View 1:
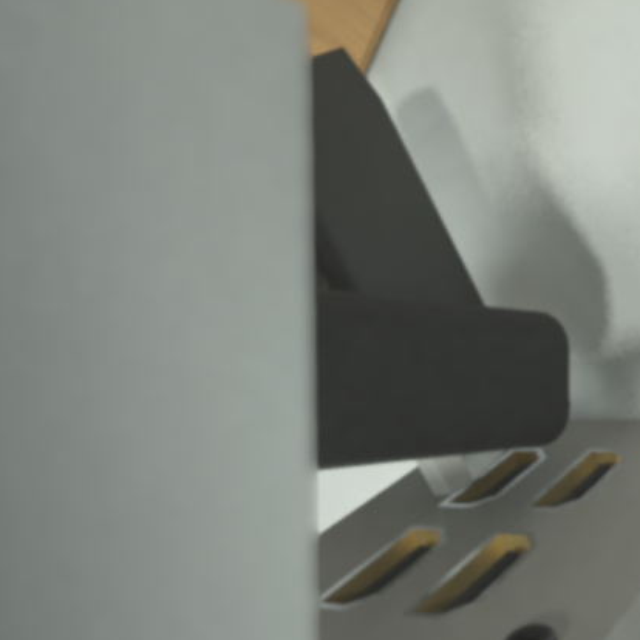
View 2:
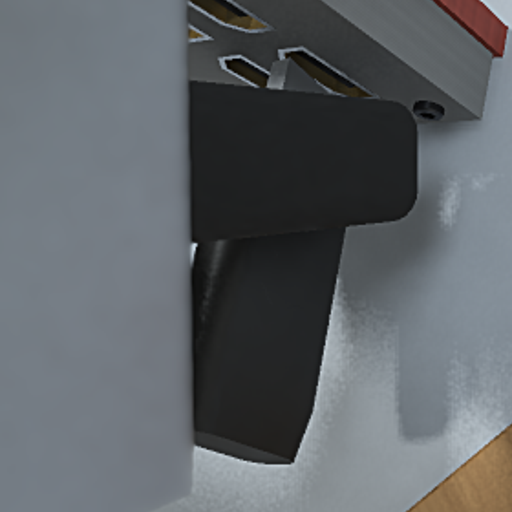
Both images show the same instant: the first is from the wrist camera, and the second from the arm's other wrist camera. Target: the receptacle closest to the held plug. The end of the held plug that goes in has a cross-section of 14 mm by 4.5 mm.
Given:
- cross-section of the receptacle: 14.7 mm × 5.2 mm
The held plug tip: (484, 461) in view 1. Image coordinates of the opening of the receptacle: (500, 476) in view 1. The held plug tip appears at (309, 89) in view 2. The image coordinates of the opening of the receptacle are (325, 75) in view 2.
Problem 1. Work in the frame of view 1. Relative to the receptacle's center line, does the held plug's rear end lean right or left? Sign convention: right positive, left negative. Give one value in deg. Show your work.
Leading end at (484, 461)
30 mm back along its center line: (358, 226)
If it were straight, that would be at (419, 206)
The difference has a component of 63.6 px left
At about 9.62 px/mm, that's 63.6 / 9.62 = 6.6 mm
Its rear end leans asin(6.6 / 30) = 13° that way, so its leading end points right
Answer: -13
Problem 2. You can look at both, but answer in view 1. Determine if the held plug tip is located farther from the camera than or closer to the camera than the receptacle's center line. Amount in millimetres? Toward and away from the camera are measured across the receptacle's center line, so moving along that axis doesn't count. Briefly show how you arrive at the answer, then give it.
View 1: leading end at (484, 461), receptacle at (500, 476)
View 2: leading end at (309, 89), receptacle at (325, 75)
Let g be the gap along the axis, d the offset away from view 1's camera, and s the offset to the right in view 1
s ≈ -1.4 mm
In view 1 it looks 2.2 mm out along the axis: 0.93 g + 0.36 d = 2.2
In view 2 it looks -1.6 mm across the axis (right is positive): 1.0 d - 0.08 s = -1.6
Solving: g = 3.0 mm, d = -1.7 mm
Answer: 1.7 mm closer
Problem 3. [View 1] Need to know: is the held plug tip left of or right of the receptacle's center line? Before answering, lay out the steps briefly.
Leading end at (484, 461), receptacle at (500, 476)
Gap along the axis ≈ 3.0 mm
Pushed straight in, it lands at (490, 484)
Its miss has a component of 11.7 px left
Scale that way ≈ 8.51 px/mm
Offset = 11.7 / 8.51 = 1.4 mm
Answer: Left
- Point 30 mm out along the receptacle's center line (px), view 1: (438, 230)
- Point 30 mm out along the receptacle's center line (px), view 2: (273, 291)
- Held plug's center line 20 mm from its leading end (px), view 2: (279, 224)
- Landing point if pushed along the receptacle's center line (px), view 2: (314, 68)
